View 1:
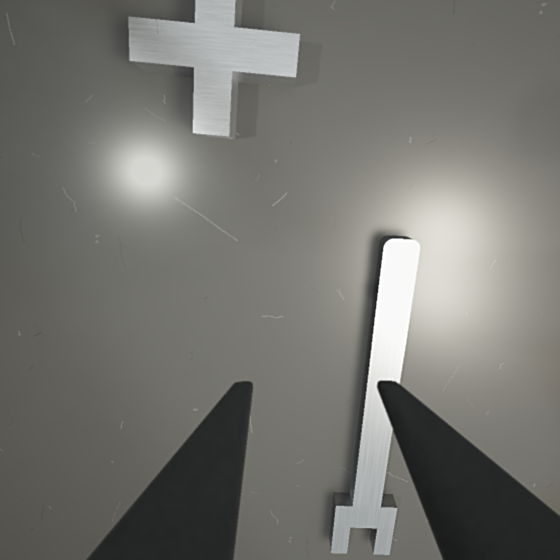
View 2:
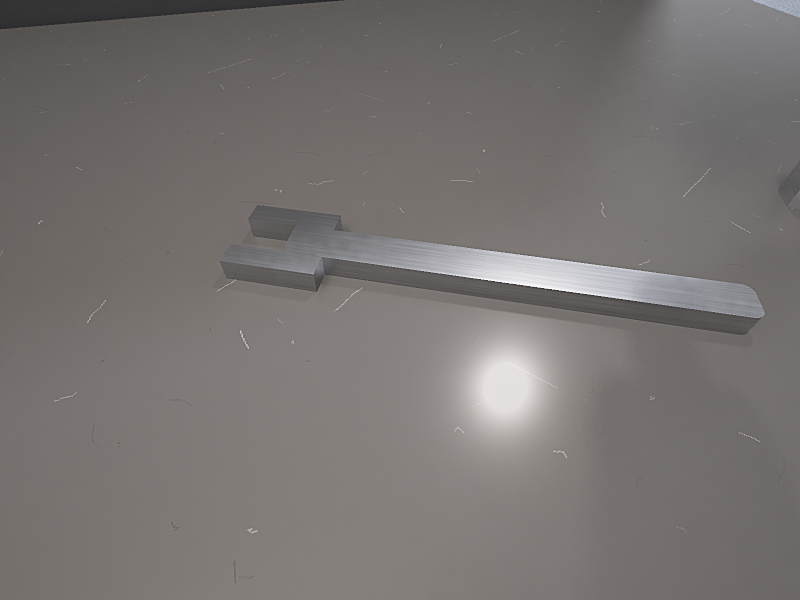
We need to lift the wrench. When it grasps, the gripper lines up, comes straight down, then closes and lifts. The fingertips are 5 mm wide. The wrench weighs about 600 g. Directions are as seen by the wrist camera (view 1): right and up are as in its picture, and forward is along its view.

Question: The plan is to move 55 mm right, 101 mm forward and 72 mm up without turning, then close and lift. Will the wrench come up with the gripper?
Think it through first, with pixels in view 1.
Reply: Open fingertips: (358, 215) and (426, 214)
Their height above the table: 9 mm
Way in: clear.
Between the pads: nothing. They close 11 mm to the side of it.
Answer: No
